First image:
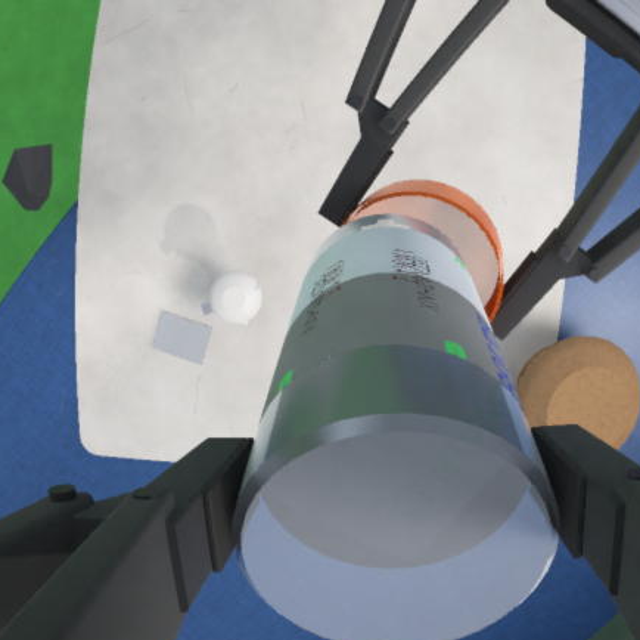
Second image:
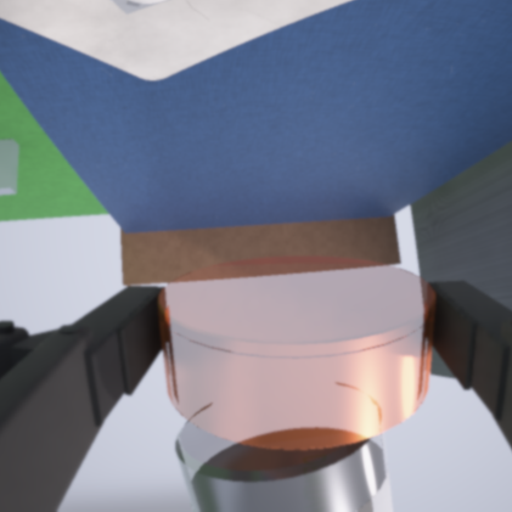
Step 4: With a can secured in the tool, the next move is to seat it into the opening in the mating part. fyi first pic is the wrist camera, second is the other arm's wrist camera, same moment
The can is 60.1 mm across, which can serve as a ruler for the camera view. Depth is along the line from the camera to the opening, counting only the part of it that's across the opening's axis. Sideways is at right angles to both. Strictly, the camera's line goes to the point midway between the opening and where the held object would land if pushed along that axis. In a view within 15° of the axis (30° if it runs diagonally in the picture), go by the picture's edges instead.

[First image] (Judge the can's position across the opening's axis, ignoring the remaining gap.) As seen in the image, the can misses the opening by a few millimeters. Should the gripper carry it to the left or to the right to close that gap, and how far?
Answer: To the right, 7 mm
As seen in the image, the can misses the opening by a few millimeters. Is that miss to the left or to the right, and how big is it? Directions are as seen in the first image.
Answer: To the left, 7 mm
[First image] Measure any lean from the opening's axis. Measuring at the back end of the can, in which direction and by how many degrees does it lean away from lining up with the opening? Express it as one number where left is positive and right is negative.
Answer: -9°
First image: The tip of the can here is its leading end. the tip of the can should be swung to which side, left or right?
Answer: right
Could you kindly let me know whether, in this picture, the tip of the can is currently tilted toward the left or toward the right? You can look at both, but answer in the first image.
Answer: The tip is tilted toward the left.
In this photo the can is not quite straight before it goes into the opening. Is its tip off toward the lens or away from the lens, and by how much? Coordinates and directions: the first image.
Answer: Away from the lens, 4°
